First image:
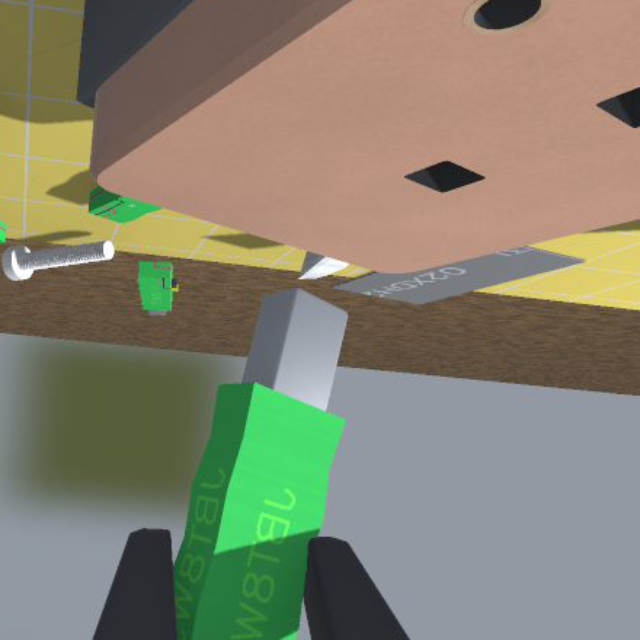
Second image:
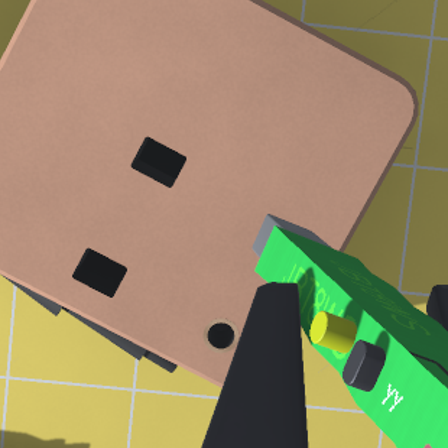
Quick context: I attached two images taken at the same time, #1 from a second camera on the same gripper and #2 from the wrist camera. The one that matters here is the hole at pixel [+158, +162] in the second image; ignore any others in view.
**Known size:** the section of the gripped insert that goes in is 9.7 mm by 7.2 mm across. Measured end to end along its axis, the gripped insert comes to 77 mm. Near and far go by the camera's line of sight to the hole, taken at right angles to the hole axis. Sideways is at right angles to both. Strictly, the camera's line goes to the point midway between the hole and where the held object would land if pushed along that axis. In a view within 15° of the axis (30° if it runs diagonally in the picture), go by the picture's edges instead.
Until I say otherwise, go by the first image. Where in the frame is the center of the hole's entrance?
(444, 177)
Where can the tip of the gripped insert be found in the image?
(305, 303)
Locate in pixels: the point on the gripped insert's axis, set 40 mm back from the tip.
(236, 589)
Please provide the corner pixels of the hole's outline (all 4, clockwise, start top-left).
(402, 176), (446, 159), (487, 178), (442, 193)
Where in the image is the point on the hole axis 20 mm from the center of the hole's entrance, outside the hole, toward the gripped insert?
(442, 298)
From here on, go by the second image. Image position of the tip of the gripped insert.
(281, 239)
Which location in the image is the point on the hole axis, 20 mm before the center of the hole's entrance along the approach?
(148, 175)
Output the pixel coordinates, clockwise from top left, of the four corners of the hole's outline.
(146, 135), (187, 157), (171, 188), (129, 166)
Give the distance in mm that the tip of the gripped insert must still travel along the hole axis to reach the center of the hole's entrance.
25.5 mm
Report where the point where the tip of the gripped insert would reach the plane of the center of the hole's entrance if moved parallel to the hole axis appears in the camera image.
(271, 212)
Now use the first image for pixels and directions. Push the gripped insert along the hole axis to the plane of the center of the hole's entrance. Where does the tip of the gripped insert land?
(312, 131)
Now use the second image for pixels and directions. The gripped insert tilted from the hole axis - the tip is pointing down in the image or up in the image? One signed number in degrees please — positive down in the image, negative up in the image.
-3
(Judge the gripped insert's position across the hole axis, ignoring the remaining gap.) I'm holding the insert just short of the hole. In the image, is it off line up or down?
down
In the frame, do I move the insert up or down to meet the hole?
up
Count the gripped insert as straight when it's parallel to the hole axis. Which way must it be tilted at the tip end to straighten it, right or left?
right
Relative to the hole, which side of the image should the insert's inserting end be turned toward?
Right
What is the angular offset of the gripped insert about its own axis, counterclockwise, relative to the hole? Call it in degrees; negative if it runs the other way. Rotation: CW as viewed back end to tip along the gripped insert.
4
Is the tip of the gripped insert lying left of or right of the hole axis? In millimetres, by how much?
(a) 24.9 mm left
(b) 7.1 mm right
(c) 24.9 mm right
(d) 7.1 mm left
c
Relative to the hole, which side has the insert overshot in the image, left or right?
Right
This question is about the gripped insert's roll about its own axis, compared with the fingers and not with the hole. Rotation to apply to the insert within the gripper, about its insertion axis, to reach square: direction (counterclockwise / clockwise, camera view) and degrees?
counterclockwise, 24°
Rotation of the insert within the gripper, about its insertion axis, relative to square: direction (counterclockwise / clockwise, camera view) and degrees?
clockwise, 24°
